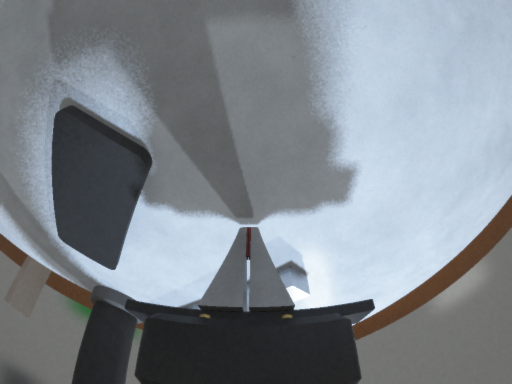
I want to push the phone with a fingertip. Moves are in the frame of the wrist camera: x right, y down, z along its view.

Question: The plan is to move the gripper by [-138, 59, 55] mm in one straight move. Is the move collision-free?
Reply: No

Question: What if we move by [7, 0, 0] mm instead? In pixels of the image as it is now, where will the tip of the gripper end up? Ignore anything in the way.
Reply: [259, 228]

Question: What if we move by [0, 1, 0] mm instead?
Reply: [249, 230]
